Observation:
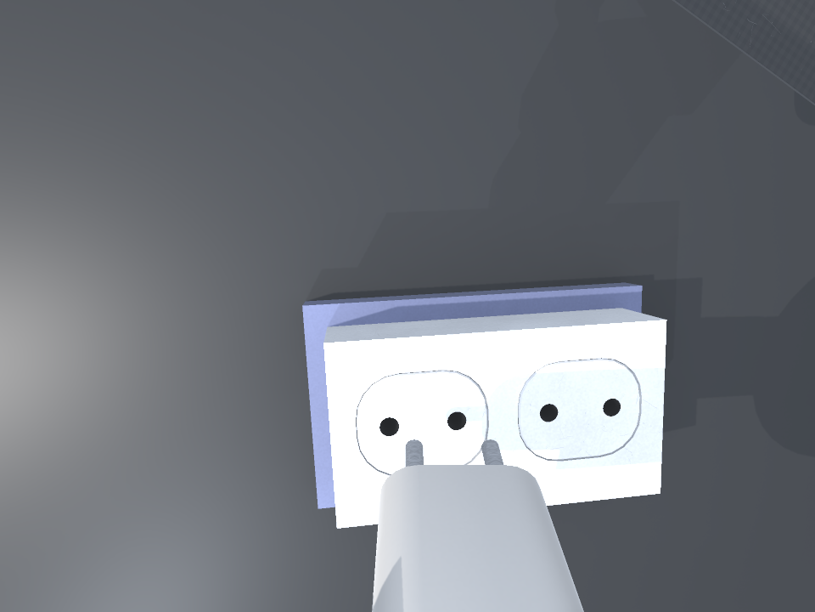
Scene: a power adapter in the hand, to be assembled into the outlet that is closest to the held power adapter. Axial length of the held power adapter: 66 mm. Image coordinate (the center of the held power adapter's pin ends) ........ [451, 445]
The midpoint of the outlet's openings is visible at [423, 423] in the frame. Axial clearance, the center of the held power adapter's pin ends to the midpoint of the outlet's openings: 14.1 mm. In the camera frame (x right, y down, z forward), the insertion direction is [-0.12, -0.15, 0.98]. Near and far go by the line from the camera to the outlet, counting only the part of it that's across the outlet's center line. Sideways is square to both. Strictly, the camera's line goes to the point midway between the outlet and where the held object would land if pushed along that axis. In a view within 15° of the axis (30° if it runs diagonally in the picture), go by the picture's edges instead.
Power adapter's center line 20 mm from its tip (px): [459, 503]
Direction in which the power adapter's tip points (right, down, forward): [0.00, -0.37, 0.93]
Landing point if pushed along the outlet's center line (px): [441, 424]
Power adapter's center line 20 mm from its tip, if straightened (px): [471, 484]

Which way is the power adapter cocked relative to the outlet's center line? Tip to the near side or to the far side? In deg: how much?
10° to the near side

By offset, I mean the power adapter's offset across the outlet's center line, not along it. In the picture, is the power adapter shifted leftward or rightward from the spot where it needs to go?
It's shifted rightward.

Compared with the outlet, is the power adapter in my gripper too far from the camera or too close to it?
It's too far from the camera.

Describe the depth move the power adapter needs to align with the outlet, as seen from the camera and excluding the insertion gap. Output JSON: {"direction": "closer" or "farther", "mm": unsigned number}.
{"direction": "closer", "mm": 3}

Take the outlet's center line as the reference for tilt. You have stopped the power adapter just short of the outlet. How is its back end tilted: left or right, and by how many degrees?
Left, 11°

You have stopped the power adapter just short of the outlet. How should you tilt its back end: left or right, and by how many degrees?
Right, 11°

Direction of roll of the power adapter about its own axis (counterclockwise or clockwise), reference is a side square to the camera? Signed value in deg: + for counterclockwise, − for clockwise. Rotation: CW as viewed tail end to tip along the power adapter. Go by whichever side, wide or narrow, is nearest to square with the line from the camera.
-8
